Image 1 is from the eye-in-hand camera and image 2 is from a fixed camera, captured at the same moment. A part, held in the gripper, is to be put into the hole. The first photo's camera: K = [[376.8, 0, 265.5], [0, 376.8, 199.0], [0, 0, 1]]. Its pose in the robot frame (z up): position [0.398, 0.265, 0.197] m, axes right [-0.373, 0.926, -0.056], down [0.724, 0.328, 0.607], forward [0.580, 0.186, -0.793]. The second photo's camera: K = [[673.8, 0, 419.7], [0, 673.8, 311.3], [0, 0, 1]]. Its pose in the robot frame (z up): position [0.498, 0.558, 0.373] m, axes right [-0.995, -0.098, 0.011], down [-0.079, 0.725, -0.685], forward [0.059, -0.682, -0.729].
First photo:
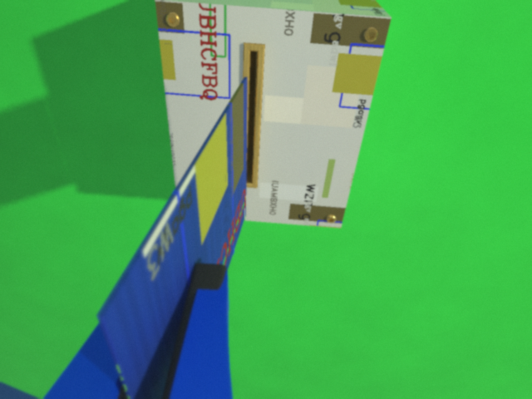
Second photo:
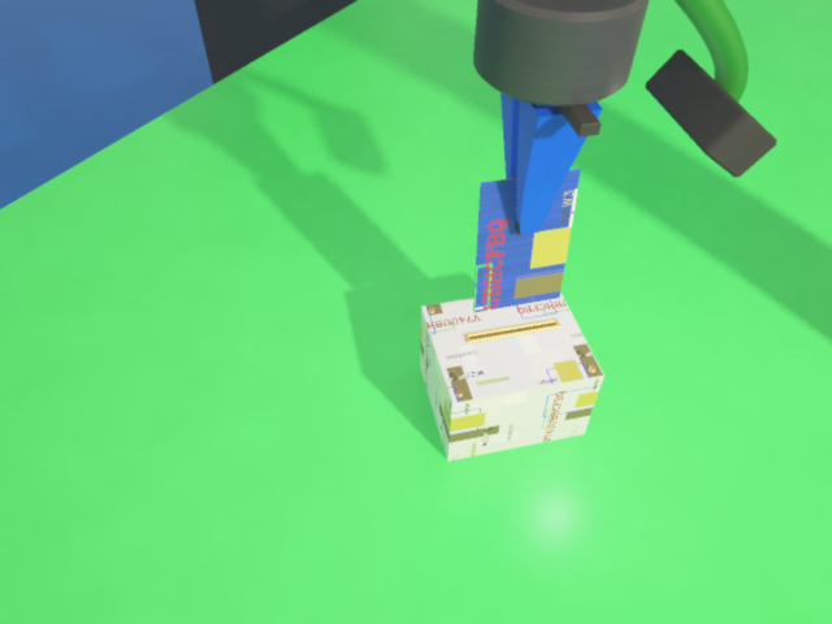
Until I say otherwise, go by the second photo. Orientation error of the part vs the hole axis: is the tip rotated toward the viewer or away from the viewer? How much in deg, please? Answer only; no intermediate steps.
Toward, 5.7 degrees
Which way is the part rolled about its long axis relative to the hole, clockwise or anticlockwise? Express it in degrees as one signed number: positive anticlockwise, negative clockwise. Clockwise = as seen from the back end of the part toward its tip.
1.1
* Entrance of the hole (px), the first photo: (251, 125)
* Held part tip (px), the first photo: (245, 154)
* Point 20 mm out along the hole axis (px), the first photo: (246, 151)
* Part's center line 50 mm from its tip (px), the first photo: (202, 259)
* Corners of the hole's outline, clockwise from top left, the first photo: (249, 51), (257, 51), (252, 184), (245, 183)
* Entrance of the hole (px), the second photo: (512, 329)
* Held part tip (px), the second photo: (516, 305)
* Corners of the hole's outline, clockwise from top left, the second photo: (468, 335), (554, 321), (556, 324), (469, 338)
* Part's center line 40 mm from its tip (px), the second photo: (523, 249)
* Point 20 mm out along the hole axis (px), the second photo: (516, 307)
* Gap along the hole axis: 22.1 mm
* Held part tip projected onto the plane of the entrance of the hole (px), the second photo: (512, 330)
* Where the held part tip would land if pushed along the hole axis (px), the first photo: (251, 125)
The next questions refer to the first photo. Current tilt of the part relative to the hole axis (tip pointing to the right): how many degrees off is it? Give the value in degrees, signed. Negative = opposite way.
6.1
